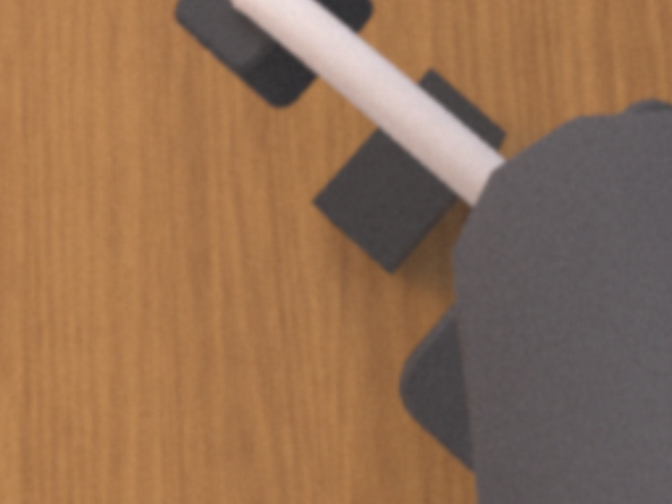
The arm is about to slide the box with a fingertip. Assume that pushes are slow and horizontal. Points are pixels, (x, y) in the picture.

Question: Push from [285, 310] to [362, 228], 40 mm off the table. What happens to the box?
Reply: It slides along with almost no turn.
